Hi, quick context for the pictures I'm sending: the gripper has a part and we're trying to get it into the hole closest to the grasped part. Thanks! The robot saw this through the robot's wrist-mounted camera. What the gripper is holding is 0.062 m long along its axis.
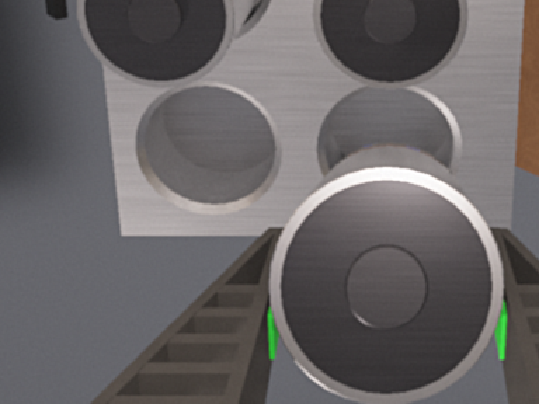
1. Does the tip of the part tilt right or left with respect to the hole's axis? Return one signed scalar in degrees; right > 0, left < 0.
0

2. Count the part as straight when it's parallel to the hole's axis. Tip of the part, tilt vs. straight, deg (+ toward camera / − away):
-21°

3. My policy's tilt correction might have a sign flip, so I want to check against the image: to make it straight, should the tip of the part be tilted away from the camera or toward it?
The tip should be tilted toward the camera.

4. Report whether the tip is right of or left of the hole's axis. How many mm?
0.2 mm right

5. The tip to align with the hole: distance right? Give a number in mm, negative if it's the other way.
-0.2

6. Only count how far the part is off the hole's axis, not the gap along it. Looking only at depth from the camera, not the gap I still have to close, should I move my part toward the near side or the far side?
Toward the far side.

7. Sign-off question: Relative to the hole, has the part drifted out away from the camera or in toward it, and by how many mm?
In toward the camera, 8.2 mm
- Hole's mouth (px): (389, 150)
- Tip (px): (389, 220)
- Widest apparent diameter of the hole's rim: 131 px
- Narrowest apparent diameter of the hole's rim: 118 px
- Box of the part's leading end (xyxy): [313, 142, 466, 297]
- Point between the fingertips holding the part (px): (388, 246)
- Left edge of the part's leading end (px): (312, 220)
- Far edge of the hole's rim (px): (389, 208)
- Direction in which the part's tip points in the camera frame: [-0.01, 0.05, 1.00]
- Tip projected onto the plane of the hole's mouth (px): (390, 122)
